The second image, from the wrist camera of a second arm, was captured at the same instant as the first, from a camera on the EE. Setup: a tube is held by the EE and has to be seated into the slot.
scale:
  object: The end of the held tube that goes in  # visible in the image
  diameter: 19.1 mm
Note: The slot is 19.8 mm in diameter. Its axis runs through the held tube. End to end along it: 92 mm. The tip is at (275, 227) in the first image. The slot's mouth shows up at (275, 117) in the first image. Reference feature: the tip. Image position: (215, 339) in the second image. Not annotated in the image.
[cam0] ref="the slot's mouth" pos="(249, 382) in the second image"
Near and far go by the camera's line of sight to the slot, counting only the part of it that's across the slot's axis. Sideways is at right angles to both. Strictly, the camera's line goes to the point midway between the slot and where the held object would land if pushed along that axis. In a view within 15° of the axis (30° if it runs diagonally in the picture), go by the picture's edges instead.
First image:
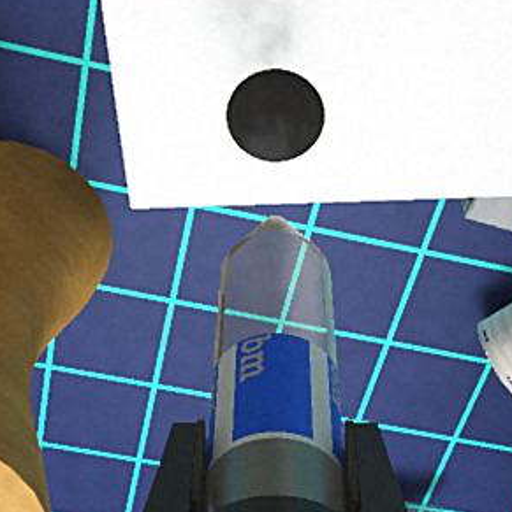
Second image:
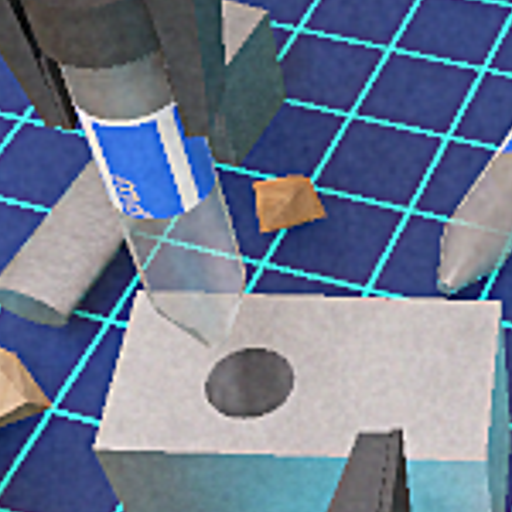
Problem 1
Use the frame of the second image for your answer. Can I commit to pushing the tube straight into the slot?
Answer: Not yet. Shift the tube 4.0 mm right and 8.0 mm away from the camera. Then guide it straight in.
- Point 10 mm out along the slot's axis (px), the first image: (275, 140)
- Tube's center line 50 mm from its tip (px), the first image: (275, 402)
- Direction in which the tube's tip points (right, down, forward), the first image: [0.00, -0.67, 0.75]
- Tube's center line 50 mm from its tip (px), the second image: (155, 161)
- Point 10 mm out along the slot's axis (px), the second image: (241, 355)
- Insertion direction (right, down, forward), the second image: [0.01, 0.57, 0.82]
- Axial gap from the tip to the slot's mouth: 26.4 mm
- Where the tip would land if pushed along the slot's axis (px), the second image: (241, 415)
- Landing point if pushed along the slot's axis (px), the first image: (275, 158)
